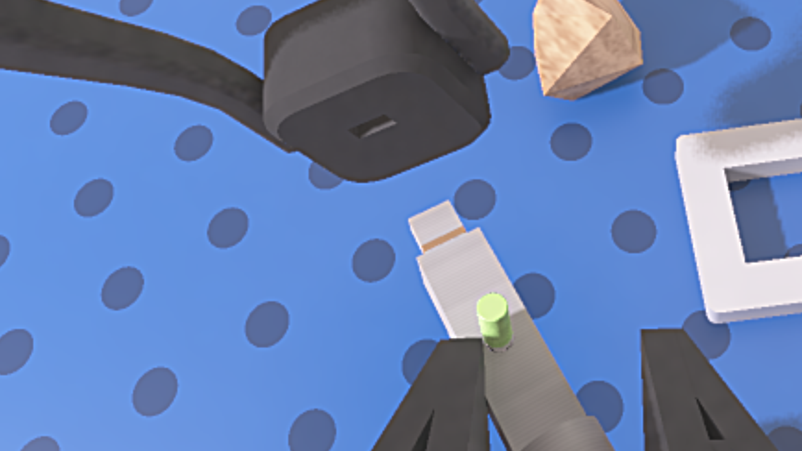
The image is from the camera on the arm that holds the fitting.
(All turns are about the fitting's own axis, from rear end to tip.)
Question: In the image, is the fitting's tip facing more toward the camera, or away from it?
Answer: away
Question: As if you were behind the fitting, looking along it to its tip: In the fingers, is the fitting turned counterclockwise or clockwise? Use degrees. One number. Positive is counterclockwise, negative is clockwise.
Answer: +1
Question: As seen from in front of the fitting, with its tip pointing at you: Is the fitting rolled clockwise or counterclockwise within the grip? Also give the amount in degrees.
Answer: clockwise, 1 deg
